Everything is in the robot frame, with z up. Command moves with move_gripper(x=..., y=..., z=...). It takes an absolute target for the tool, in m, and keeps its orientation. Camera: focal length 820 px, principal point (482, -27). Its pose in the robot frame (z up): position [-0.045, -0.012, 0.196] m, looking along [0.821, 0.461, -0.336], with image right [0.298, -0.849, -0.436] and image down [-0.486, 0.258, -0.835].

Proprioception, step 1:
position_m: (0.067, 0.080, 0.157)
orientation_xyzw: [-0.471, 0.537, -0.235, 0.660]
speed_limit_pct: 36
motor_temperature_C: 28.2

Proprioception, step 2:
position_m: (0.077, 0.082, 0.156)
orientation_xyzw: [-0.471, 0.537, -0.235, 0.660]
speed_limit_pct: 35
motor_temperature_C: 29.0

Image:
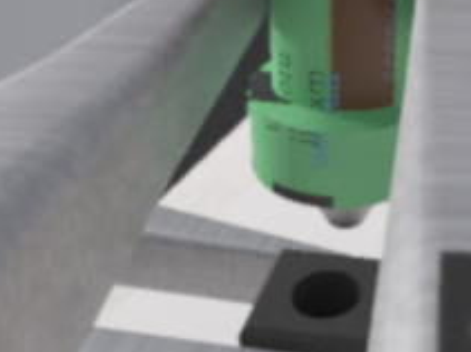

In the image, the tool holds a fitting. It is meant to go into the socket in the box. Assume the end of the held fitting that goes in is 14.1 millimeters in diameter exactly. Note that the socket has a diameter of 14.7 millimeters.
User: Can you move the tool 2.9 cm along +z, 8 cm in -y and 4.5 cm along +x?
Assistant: move_gripper(x=0.122, y=0.002, z=0.185)

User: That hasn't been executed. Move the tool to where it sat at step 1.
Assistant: move_gripper(x=0.067, y=0.080, z=0.157)
